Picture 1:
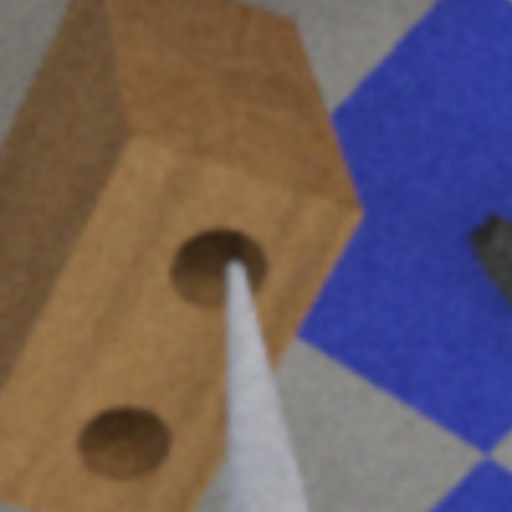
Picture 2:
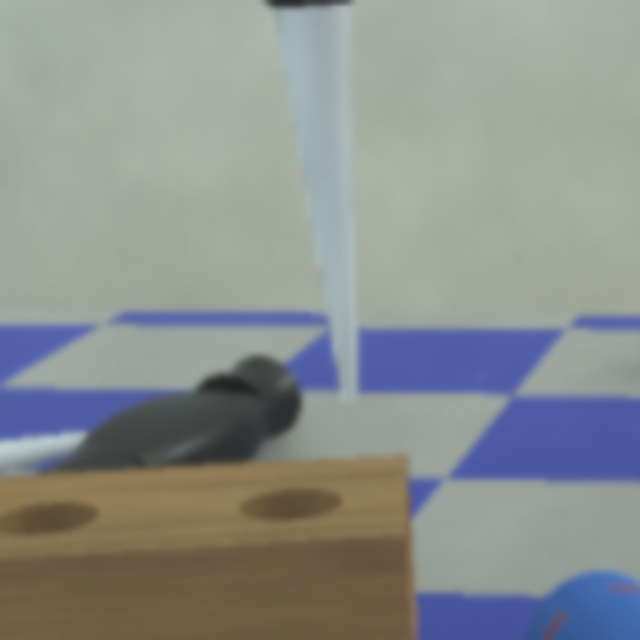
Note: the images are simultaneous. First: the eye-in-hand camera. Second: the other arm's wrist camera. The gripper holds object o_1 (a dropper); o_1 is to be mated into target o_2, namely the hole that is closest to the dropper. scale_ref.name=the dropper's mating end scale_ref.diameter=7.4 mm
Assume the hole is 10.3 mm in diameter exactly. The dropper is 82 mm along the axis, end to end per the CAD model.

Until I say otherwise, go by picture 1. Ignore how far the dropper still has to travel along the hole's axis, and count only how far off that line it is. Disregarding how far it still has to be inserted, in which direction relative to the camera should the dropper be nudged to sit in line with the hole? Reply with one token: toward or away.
away
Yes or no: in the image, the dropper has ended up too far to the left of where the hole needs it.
No
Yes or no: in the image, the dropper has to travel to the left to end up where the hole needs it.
Yes
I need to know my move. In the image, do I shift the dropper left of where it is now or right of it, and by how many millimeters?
Left of it, 1.7 mm
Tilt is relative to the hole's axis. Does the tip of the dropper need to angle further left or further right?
Further left
